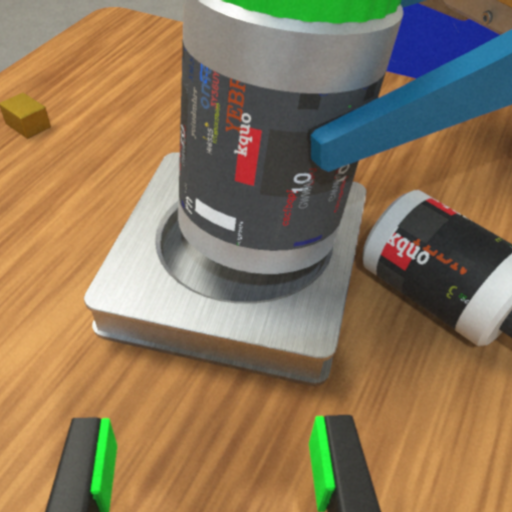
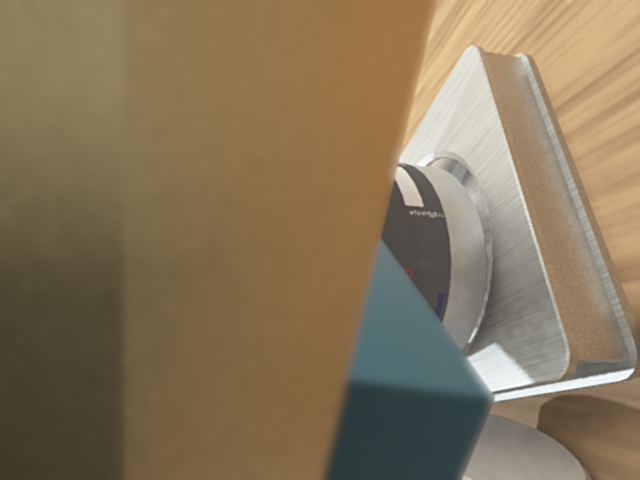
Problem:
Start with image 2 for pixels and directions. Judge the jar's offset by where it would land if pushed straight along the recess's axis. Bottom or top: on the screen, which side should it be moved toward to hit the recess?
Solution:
top

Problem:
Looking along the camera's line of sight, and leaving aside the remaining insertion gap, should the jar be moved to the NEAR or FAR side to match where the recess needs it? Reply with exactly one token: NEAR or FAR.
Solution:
FAR

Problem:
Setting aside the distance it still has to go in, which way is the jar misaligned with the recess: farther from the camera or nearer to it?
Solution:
Nearer

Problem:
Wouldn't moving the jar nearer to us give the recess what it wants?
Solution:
No

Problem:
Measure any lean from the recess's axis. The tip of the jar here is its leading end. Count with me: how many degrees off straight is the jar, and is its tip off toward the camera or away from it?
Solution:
7 degrees, away from the camera.

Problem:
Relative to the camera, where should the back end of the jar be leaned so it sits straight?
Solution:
Away from the camera
